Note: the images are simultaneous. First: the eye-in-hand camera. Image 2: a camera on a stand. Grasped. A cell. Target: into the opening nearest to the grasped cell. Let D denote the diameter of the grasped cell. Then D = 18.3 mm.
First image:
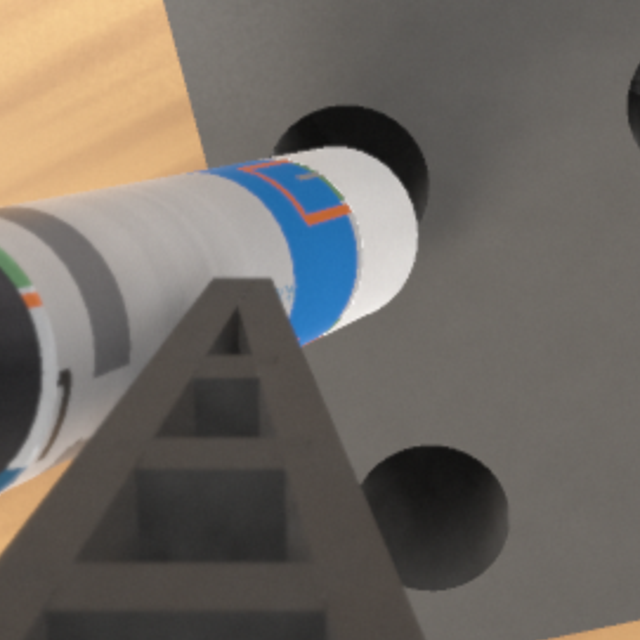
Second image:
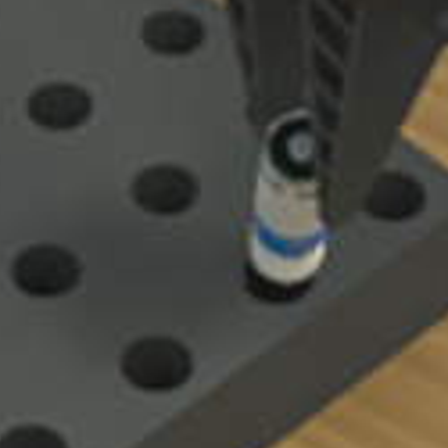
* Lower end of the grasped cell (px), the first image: [338, 232]
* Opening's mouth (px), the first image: [347, 184]
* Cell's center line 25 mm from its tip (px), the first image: [228, 268]
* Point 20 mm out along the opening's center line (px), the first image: [330, 242]
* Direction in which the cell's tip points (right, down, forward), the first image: [0.31, 0.02, 0.95]
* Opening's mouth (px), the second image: [277, 277]
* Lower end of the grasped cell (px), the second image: [286, 247]
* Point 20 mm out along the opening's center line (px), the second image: [280, 225]
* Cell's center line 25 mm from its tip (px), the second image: [292, 211]
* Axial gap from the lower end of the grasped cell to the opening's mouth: 10.5 mm
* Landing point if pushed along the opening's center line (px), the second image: [284, 274]
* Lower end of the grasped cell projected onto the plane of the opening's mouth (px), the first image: [347, 202]
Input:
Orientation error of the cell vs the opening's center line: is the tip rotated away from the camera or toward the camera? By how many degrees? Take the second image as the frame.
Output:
Away, 21.0 degrees
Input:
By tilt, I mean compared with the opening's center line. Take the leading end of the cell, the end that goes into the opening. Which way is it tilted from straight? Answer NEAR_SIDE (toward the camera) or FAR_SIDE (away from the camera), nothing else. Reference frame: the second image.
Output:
FAR_SIDE
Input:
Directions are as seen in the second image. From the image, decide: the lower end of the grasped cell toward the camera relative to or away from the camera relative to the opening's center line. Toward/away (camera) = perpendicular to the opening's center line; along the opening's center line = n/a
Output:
Away
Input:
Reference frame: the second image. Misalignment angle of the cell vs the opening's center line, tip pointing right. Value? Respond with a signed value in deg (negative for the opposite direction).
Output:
-1.9
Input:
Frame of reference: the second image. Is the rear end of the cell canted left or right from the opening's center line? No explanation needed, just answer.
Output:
Right
